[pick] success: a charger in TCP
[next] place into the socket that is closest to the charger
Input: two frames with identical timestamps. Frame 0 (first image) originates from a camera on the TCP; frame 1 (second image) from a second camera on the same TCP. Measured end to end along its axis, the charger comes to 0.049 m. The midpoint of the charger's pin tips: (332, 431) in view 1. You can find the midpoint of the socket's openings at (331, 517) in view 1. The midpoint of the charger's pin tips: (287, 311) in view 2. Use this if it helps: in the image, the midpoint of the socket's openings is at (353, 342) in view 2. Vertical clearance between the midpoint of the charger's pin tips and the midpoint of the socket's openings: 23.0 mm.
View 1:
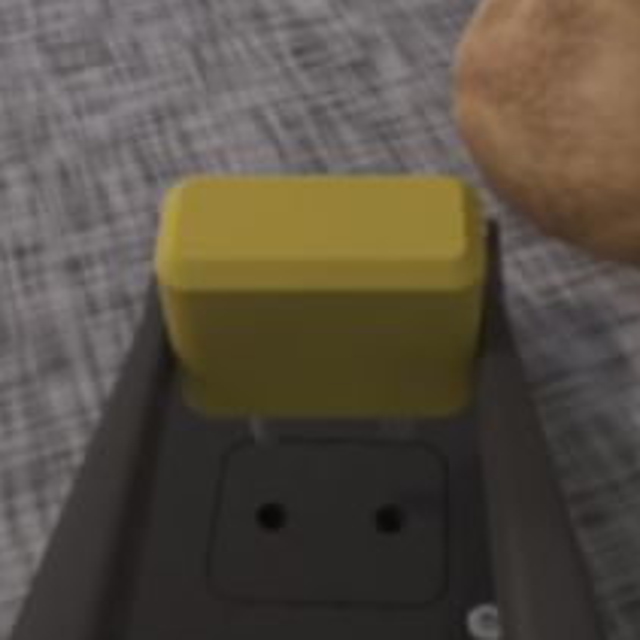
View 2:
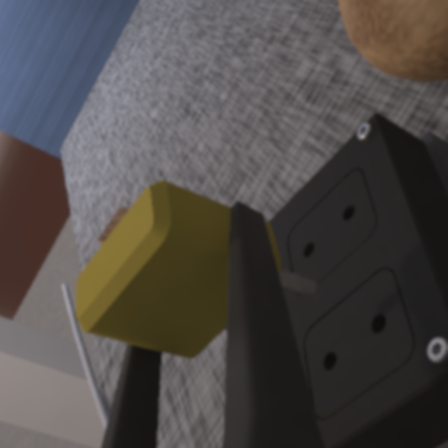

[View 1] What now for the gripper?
Tilt the charger's back end 7° farther from the camera, pivoting on its tip. Roll it 2° clockwise, as seen from its back end. Move the charger 1 mm left. Then slide it straight in.
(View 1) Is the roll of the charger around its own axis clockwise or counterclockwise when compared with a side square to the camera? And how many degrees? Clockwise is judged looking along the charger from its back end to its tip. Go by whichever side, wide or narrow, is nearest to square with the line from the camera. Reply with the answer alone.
Clockwise, 4°
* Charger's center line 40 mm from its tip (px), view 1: (323, 266)
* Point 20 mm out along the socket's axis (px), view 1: (327, 443)
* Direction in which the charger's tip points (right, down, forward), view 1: [0.00, 0.66, 0.75]
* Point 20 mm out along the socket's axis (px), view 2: (294, 317)
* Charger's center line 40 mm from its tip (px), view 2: (149, 266)
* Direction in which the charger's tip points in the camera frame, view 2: [0.81, 0.33, 0.49]
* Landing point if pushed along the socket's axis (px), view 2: (355, 341)
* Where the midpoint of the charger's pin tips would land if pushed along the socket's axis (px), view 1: (336, 517)
